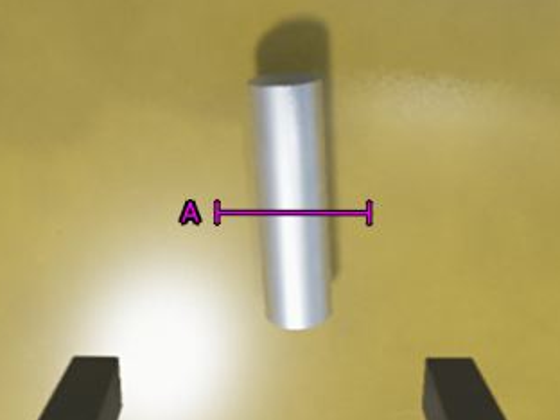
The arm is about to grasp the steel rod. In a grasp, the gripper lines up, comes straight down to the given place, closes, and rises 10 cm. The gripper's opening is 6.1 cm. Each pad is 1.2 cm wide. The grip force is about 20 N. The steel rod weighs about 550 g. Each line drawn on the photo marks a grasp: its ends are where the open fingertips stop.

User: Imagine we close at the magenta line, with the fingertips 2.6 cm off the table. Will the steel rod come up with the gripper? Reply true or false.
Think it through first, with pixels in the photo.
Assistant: Open fingertips: (217, 212) and (369, 213)
Way in: clear.
The fingers overlap it by 0.4 cm from their tips.
They meet a corner or a slope.
That's too steep for friction to hold.
Answer: false
